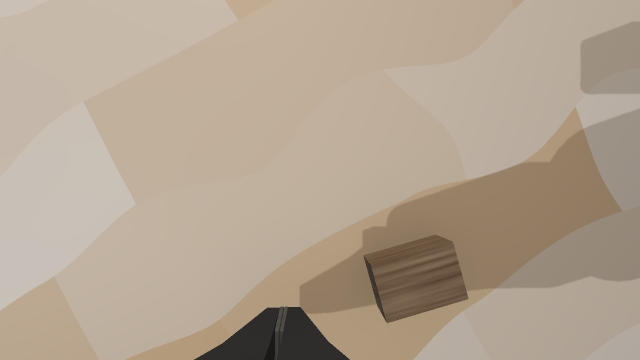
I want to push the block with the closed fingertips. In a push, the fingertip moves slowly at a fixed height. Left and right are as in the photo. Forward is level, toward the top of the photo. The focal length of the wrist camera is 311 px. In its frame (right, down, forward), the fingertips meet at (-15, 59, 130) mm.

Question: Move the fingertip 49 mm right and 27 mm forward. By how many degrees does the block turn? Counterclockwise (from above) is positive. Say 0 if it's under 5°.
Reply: -31

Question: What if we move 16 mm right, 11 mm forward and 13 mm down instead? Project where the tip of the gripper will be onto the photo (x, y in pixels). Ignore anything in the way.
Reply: (321, 284)

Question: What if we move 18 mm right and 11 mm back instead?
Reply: (326, 347)

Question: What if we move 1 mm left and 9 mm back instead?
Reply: (282, 342)
